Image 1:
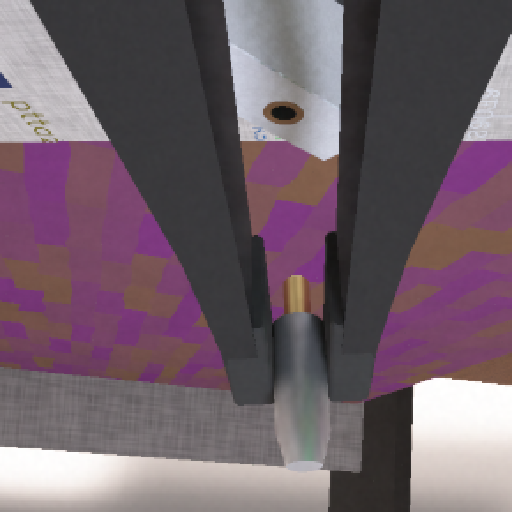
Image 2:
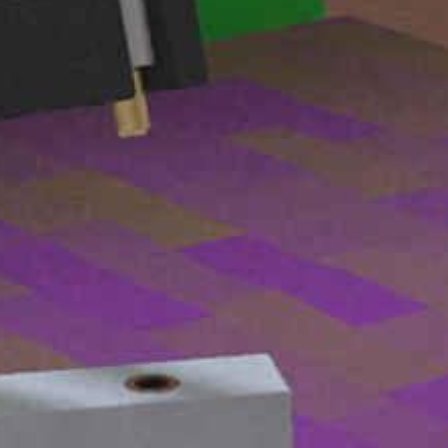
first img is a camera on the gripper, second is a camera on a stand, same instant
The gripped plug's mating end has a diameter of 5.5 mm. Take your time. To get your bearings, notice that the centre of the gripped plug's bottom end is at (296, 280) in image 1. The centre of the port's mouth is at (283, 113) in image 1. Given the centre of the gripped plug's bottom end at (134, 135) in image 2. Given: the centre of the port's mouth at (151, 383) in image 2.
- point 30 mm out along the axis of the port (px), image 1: (276, 240)
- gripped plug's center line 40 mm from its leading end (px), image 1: (304, 460)
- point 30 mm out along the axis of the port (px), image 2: (145, 210)
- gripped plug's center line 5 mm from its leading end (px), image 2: (128, 104)
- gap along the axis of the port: 40.6 mm
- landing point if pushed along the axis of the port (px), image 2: (143, 368)
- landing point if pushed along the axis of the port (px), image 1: (305, 99)
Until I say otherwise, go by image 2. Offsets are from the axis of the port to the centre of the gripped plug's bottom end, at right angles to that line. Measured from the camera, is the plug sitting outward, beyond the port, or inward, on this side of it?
Outward
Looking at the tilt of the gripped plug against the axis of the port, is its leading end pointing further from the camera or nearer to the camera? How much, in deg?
nearer, 13°
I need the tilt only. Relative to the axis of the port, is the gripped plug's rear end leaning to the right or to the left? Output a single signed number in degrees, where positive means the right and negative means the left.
-8
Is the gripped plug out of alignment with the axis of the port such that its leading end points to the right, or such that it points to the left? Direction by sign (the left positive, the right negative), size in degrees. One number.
-8
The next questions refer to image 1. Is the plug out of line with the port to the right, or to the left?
right
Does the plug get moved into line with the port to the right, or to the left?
left
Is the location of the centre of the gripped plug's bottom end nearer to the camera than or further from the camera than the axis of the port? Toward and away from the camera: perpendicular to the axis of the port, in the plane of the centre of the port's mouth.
nearer
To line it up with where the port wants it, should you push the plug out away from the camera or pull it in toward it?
Push out
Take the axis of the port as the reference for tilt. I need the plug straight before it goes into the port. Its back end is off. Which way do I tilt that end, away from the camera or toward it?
Away from the camera.
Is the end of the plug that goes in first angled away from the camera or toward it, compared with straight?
away
